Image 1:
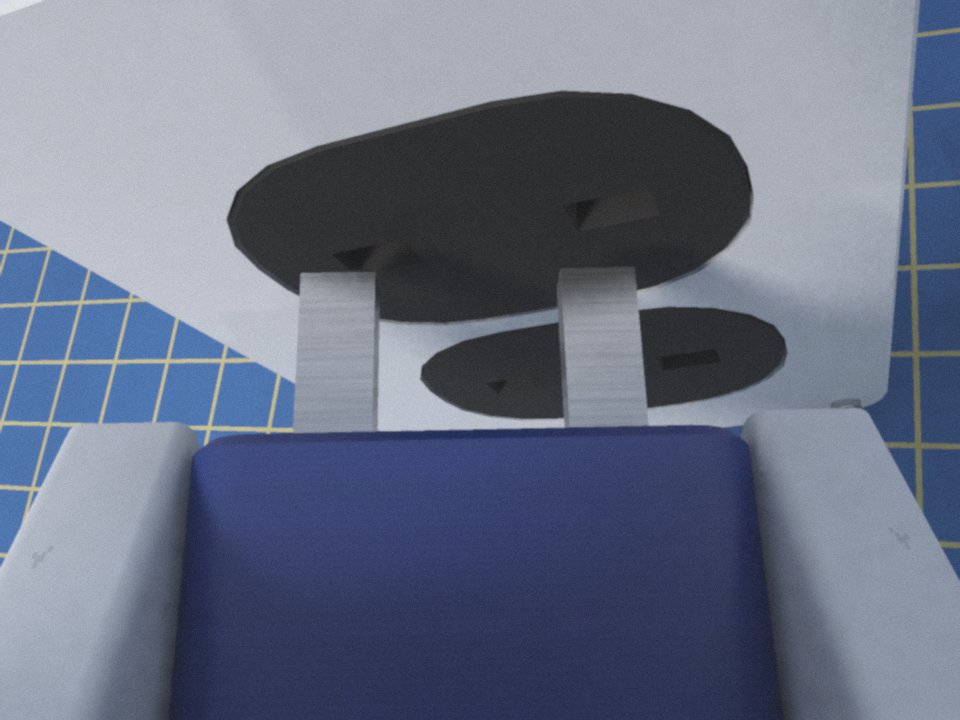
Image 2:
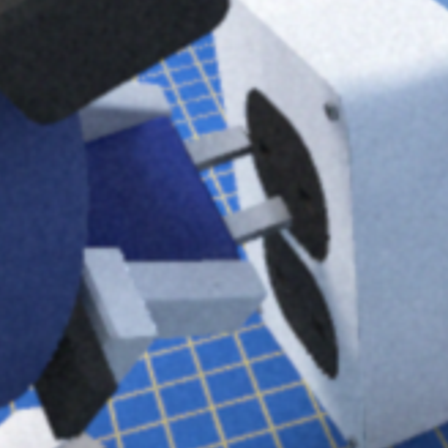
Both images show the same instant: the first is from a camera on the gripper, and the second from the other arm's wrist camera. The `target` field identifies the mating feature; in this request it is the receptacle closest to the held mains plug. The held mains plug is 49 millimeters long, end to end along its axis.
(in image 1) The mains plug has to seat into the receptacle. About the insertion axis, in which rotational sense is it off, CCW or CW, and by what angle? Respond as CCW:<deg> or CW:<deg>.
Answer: CW:21
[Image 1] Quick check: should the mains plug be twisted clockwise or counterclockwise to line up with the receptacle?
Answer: counterclockwise
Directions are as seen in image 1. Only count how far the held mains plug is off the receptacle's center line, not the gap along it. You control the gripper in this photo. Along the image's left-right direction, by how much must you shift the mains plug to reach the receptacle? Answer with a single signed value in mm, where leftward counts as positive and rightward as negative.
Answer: -2 mm
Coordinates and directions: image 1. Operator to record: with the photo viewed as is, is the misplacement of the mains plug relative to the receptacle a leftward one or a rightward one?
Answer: Leftward
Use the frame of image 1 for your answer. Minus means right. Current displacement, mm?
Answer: 2 mm
